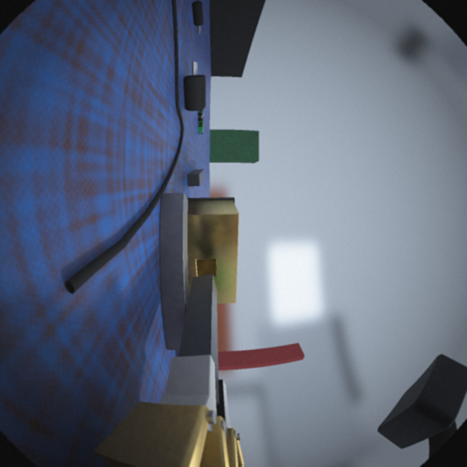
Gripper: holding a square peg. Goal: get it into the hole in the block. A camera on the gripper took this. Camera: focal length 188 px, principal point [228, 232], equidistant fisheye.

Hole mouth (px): [206, 268]
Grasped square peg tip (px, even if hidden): [205, 283]
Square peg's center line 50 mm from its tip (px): [201, 328]
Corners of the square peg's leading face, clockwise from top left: [194, 277], [211, 274], [215, 289], [198, 291]
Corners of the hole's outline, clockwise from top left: [196, 259], [216, 259], [216, 276], [197, 276]
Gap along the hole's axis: 28.0 mm
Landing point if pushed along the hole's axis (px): [206, 266]
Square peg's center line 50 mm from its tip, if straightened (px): [202, 330]
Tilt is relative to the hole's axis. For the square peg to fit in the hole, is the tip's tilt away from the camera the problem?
Yes
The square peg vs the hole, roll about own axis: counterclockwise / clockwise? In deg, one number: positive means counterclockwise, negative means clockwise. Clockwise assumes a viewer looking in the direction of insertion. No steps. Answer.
10.2
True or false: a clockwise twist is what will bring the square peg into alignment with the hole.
True
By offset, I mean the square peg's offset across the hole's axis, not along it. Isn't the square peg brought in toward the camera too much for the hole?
Yes
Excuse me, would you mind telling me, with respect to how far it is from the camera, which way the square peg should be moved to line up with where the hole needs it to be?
Farther from the camera
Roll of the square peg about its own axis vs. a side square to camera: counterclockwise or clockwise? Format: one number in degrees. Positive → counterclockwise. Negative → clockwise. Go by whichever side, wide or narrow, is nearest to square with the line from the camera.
17.4
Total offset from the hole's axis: 2.2 mm
